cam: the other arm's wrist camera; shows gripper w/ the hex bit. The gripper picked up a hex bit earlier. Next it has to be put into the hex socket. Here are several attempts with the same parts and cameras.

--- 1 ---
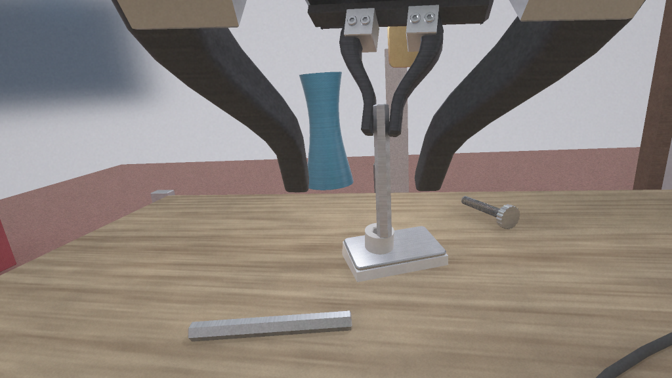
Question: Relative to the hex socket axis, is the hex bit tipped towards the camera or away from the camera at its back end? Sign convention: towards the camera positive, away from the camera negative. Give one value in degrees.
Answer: -14
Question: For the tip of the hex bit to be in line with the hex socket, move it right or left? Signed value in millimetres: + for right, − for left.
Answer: -3
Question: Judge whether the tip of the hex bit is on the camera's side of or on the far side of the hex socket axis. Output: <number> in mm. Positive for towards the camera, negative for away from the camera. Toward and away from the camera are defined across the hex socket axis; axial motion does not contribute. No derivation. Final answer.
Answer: 8
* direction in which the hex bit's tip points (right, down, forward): [0.05, 0.98, 0.20]

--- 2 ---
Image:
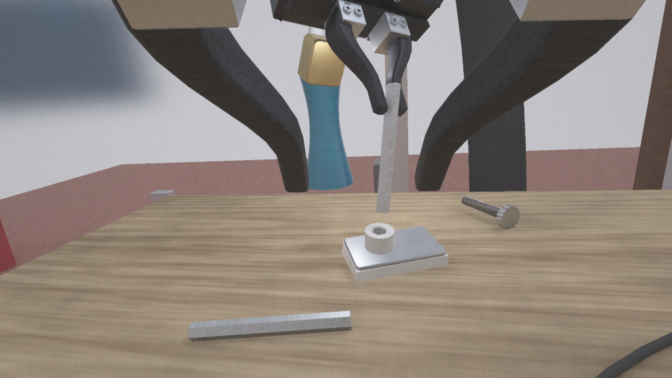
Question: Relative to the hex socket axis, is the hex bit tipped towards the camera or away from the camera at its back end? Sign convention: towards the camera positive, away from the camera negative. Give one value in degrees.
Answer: -17
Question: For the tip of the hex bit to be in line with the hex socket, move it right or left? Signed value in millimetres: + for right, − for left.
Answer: -2
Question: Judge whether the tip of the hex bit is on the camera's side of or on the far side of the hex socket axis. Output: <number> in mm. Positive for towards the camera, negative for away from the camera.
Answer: -5
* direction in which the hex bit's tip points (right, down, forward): [-0.06, 0.98, 0.17]

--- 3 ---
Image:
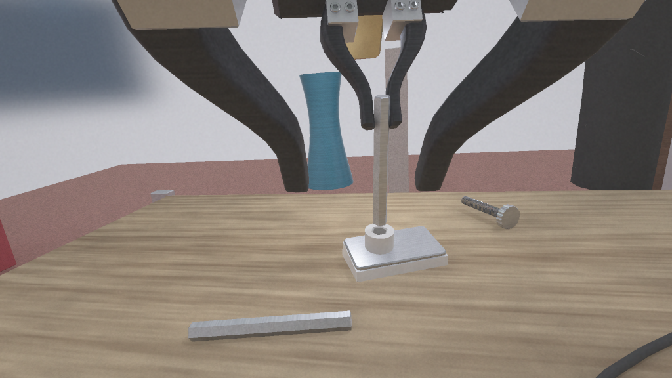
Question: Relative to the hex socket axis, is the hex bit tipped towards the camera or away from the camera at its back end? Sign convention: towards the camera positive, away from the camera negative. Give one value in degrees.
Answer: 0
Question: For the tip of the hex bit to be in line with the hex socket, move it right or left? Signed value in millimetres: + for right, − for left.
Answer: 0
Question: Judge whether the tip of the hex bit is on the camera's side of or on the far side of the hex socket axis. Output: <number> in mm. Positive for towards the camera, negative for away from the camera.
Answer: 0
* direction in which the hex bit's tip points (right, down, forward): [0.04, 0.90, 0.43]

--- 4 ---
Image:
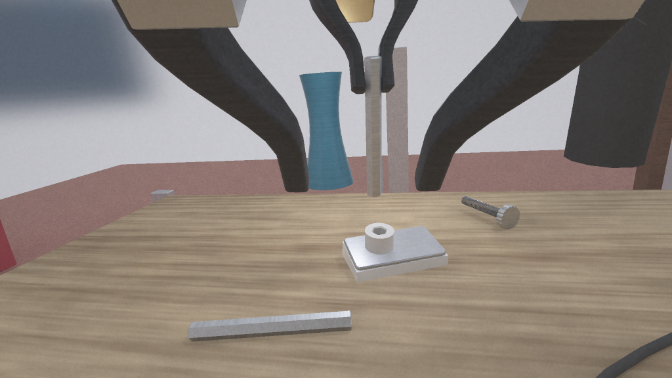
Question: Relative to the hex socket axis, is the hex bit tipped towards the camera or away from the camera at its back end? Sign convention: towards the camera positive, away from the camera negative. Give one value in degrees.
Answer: 2
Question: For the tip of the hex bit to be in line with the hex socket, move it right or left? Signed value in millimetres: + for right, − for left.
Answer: 4
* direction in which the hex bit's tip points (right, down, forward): [0.06, 0.89, 0.46]

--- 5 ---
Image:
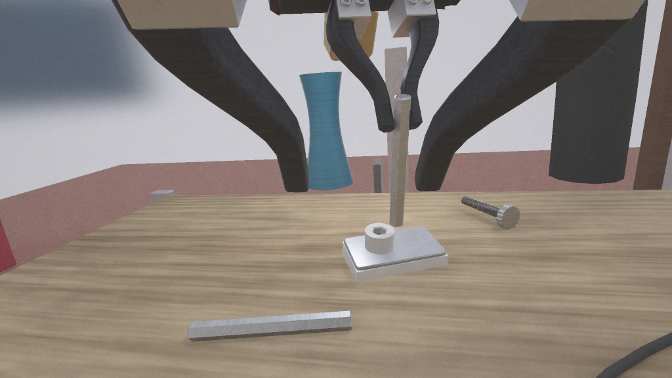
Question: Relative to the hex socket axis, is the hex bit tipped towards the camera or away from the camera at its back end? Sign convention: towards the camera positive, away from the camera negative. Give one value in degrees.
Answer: 7
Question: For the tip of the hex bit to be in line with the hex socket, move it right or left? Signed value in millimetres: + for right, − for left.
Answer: -11
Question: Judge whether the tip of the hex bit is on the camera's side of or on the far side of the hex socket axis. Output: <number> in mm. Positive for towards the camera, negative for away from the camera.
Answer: 5
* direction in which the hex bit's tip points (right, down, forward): [0.05, 0.85, 0.53]

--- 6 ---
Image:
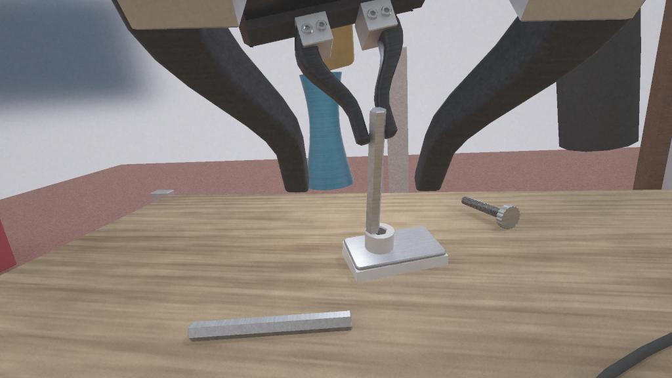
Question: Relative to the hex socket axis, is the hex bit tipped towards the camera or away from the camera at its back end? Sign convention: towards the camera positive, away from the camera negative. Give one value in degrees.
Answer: 5
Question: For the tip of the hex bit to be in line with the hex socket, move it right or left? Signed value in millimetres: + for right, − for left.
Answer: 5
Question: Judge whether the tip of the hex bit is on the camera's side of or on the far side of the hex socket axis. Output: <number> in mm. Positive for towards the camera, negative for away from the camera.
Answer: 2
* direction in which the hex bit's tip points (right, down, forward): [0.02, 0.86, 0.51]

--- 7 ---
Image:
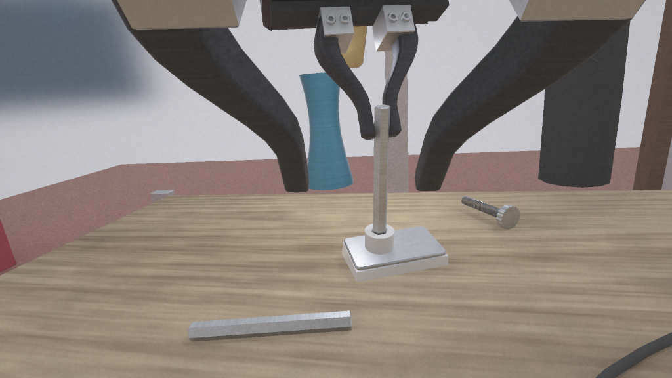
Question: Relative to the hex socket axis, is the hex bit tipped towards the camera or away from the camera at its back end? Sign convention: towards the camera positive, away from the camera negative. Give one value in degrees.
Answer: 0
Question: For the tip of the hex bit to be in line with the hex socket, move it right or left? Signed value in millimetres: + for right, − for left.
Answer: 0
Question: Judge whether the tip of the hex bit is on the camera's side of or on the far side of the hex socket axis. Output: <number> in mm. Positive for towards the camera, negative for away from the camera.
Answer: 0
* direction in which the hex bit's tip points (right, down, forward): [0.03, 0.90, 0.43]
